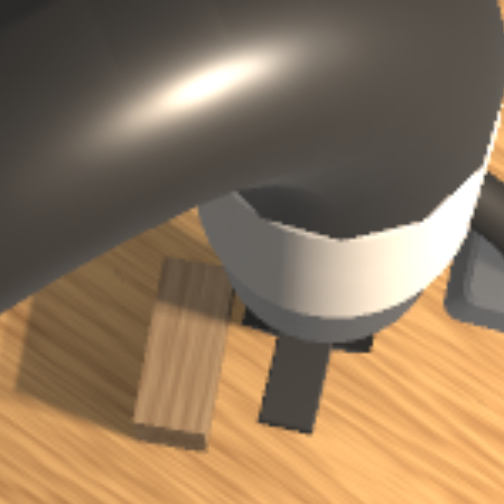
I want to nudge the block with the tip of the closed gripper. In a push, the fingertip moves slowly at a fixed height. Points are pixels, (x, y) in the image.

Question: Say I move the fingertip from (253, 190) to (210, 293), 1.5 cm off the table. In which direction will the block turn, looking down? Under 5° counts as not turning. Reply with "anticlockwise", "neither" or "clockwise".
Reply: neither
